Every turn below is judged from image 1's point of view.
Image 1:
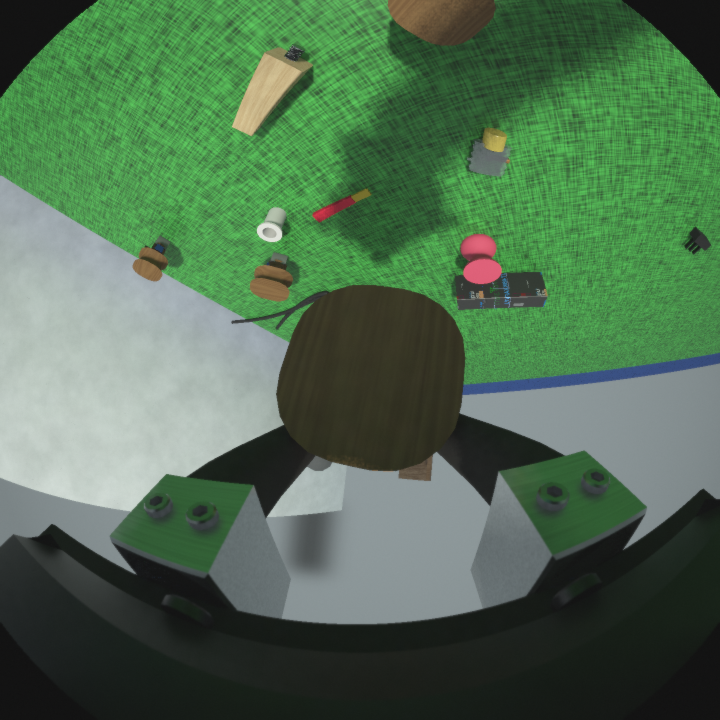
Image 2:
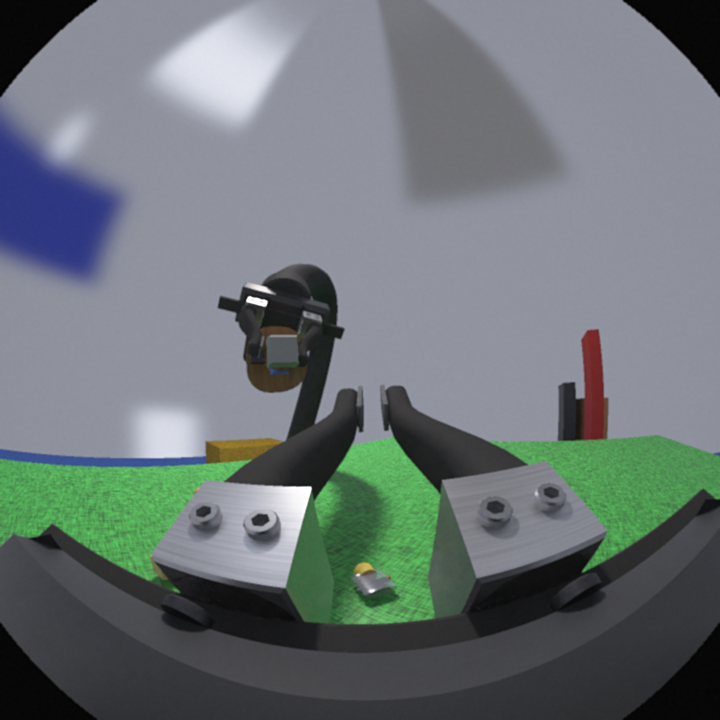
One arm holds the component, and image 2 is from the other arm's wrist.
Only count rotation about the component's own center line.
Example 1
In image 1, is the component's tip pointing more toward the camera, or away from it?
Away
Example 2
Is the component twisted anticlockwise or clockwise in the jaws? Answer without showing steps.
Clockwise
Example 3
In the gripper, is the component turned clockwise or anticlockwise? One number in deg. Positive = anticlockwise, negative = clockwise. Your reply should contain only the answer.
-15
